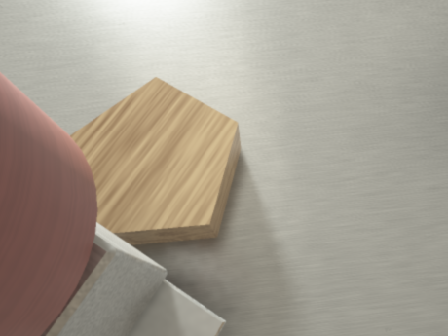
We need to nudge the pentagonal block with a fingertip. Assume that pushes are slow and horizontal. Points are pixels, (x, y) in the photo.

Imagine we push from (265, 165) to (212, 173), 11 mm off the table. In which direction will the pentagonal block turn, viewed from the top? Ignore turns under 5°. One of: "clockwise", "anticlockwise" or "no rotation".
no rotation
